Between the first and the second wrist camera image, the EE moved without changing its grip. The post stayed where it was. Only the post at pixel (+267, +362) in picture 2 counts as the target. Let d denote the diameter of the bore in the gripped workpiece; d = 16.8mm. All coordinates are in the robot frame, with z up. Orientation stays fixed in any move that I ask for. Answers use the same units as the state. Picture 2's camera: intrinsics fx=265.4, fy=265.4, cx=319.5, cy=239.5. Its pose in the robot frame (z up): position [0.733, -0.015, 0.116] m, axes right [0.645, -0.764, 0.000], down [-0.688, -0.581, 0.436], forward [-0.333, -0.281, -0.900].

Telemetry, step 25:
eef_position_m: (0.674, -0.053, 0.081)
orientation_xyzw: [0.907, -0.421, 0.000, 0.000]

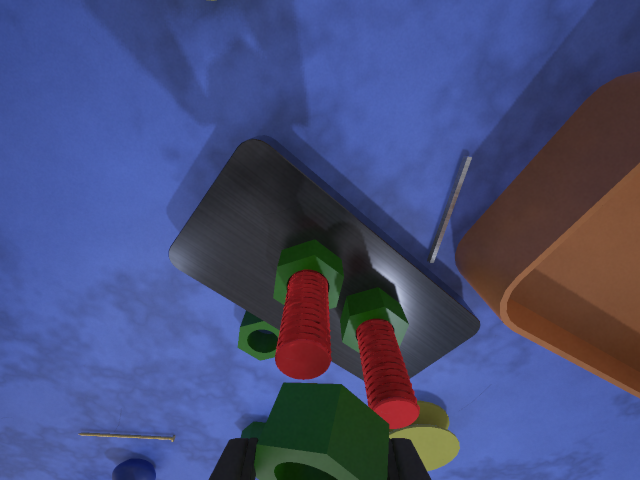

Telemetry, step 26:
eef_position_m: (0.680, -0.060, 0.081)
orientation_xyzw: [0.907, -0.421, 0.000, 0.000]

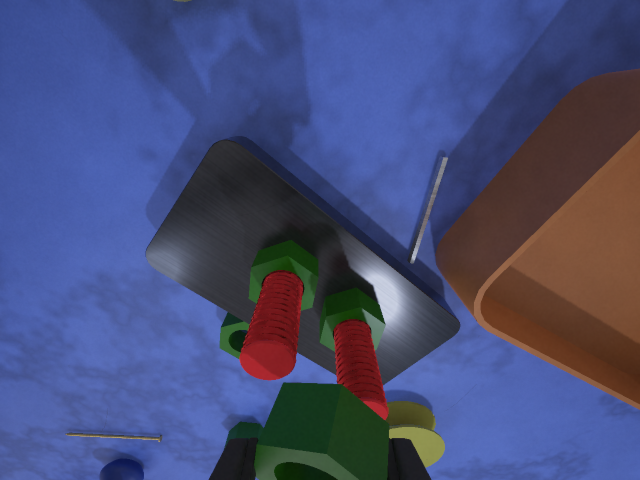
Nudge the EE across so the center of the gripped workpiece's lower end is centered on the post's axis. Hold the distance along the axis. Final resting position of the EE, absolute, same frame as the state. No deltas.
(0.674, -0.044, 0.081)

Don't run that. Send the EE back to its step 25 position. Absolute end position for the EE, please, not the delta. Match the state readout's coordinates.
(0.674, -0.053, 0.081)
